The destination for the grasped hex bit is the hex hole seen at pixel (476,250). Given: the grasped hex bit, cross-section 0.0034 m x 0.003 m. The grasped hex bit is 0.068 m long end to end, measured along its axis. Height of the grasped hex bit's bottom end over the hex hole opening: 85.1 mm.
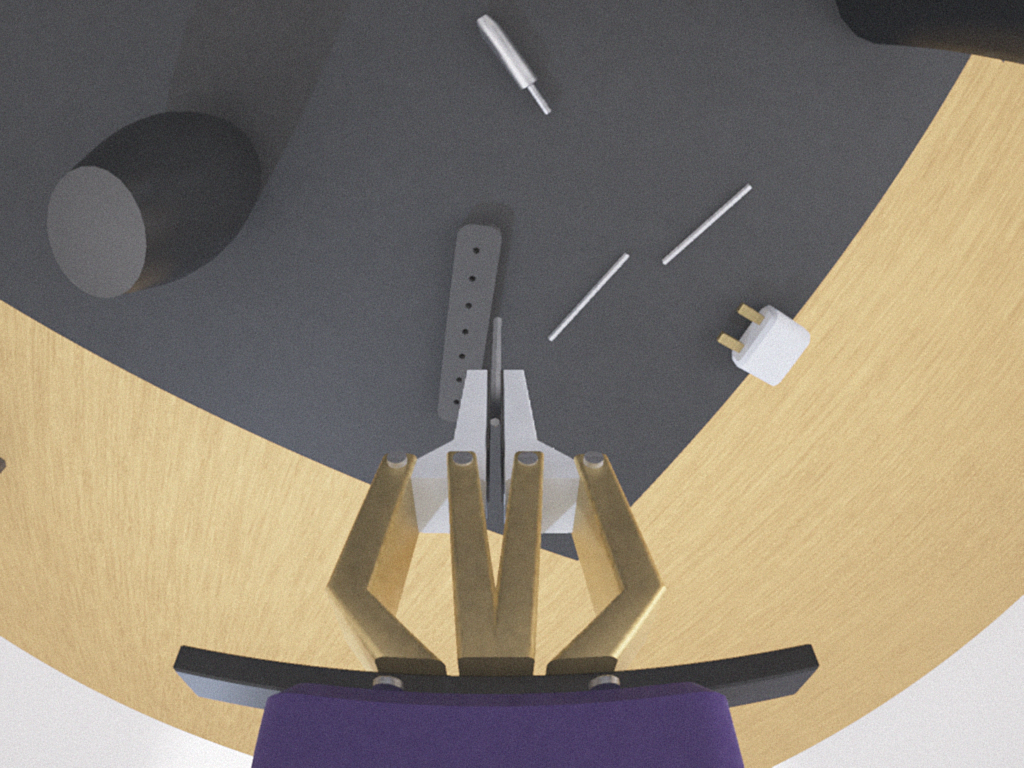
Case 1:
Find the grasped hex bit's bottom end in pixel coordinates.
[497, 320]
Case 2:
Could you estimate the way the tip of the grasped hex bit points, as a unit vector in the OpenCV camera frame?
[-0.01, -0.53, 0.85]
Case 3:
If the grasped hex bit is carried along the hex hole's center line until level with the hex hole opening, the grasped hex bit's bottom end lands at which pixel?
[497, 252]
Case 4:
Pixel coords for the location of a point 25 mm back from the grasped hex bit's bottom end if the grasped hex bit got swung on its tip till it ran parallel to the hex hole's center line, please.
[497, 351]
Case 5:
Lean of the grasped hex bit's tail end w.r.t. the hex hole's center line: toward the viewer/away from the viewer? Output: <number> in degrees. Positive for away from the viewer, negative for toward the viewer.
-1
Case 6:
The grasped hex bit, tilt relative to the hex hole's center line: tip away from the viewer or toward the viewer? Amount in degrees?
1 degree away
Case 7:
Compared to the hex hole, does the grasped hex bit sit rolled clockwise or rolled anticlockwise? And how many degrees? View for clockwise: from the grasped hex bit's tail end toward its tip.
Can't tell exactly from this view: probably between 11 degrees clockwise and 28 degrees anticlockwise. A closer look or another angle would help.
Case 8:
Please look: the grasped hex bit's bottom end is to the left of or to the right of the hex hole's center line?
Right
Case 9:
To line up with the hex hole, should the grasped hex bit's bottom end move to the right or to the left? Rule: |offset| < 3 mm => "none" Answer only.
Left
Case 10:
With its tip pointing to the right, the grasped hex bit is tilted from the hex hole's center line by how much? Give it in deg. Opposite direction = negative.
+1
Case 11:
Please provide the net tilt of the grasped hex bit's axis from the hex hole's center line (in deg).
1
